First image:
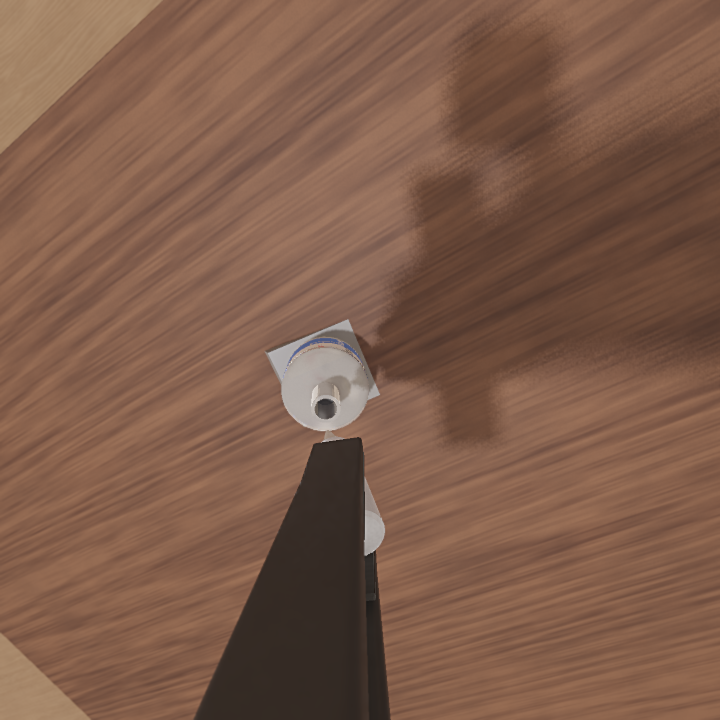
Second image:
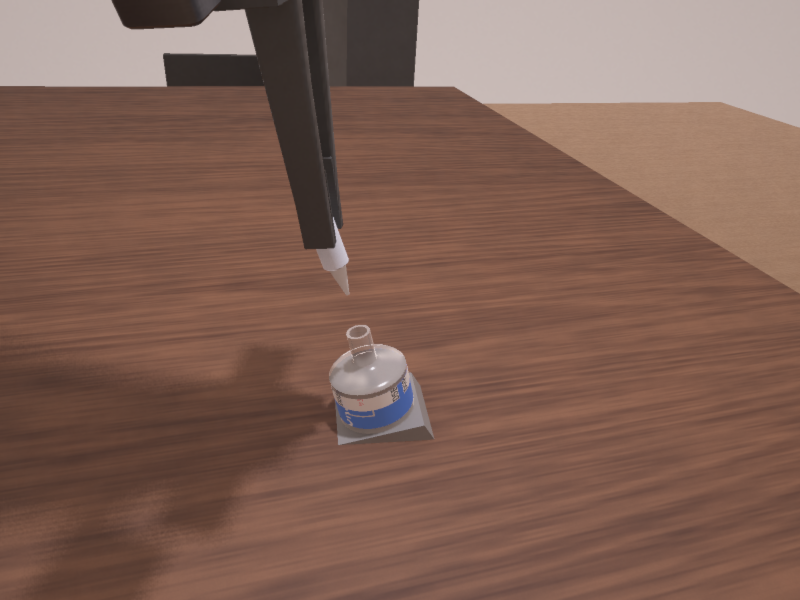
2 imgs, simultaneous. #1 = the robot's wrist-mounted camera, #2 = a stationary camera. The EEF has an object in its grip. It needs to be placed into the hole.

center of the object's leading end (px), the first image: [328, 432]
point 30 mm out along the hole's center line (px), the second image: [346, 286]
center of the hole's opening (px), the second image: [358, 331]
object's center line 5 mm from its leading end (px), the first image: [329, 437]
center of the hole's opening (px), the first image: [325, 408]
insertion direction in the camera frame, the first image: [-0.09, -0.25, 0.96]
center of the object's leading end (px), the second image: [347, 294]
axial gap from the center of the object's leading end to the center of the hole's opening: 24.8 mm
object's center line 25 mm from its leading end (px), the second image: [332, 254]
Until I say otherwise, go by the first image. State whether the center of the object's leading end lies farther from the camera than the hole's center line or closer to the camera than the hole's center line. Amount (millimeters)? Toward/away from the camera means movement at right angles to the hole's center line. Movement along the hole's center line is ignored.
farther, 0.4 mm
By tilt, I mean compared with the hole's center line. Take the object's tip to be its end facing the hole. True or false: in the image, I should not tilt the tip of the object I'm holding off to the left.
True
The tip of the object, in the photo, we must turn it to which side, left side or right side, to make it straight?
right
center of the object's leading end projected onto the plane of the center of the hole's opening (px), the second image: [357, 331]
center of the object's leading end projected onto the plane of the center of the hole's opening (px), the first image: [327, 409]
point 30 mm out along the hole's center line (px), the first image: [326, 437]
